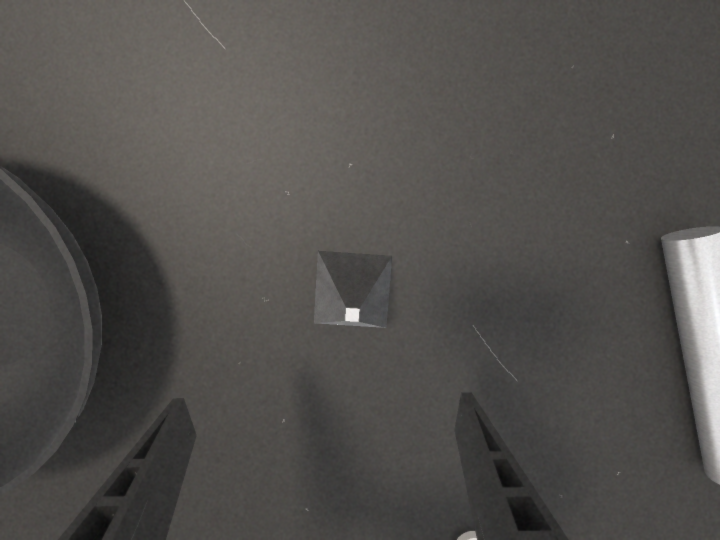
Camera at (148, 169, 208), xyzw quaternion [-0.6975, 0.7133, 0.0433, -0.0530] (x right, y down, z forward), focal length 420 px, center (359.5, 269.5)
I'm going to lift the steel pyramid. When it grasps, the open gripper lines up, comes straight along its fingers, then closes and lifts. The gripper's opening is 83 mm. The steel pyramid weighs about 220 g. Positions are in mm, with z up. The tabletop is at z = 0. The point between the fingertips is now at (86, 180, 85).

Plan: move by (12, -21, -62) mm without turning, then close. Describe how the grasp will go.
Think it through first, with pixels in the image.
Open fingertips: (287, 324) and (470, 321)
Their height above the table: 23 mm
Way in: clear.
The fingers overlap it by 11 mm from their tips.
Width at the pads: 21 mm
Once gripped, the pads press on it about 20° from head-on.
Weight: about 220 g
Center of mass: (352, 295)
The pads can hold that.
Answer: It's held firmly, and lifts cleanly.

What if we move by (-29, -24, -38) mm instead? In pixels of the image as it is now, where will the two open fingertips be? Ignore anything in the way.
(291, 437) and (493, 433)

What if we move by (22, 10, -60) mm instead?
(215, 306) and (402, 303)
